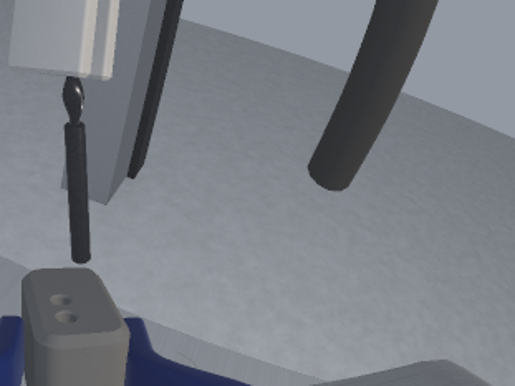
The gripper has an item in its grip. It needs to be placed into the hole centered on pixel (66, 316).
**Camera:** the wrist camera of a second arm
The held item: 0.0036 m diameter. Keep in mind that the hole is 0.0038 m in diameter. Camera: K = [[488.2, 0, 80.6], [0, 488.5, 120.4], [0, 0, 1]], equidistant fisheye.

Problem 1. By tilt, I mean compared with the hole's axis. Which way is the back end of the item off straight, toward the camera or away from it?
Toward the camera, by 6.2°.

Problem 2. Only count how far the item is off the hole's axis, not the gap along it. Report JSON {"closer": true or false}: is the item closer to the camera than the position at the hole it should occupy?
{"closer": false}

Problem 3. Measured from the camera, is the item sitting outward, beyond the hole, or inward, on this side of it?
Outward

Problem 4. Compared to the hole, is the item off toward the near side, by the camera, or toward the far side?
Toward the far side, 1 mm.

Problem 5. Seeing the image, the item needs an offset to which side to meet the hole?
The left

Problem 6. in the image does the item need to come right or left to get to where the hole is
left

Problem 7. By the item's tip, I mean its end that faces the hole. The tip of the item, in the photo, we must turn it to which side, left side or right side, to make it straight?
left
